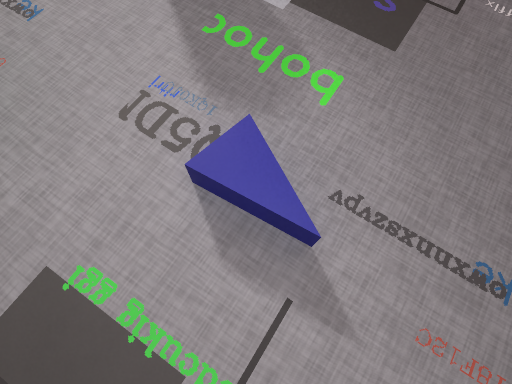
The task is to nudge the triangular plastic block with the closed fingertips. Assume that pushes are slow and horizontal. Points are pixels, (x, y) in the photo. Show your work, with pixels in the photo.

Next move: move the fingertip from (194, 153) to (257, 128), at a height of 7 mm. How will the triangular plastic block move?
Center of mass: (249, 177)
Looking along the push, its line passes 33 mm left of the center of mass.
Pushing on the left turns it clockwise.
Answer: It slides, and turns clockwise by about 15° (seen from above).
